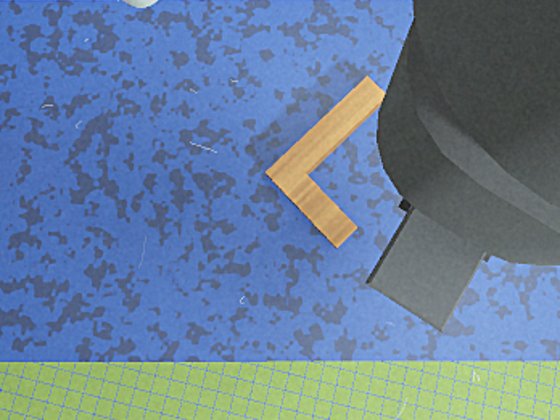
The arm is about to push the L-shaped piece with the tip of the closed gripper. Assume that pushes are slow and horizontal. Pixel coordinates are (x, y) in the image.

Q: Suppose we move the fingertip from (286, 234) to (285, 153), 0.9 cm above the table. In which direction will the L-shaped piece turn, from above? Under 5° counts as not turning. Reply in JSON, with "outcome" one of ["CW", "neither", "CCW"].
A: {"outcome": "CW"}

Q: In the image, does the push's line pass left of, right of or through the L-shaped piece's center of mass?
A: Left of it

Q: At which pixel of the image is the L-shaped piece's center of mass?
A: (324, 161)

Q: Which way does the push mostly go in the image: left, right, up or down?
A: up
